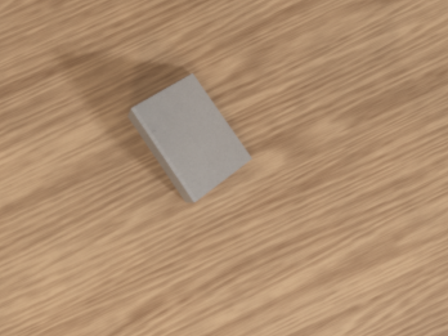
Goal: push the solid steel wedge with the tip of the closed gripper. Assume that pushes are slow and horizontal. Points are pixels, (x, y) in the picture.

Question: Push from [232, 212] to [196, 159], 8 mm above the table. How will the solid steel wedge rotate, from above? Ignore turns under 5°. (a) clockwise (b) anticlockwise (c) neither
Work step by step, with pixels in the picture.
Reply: In the picture, it goes mostly up.
The center of mass is at [182, 141].
The push's line passes through the center of mass.
Pushing up, through the center of mass, slides it with almost no turn.
Answer: c
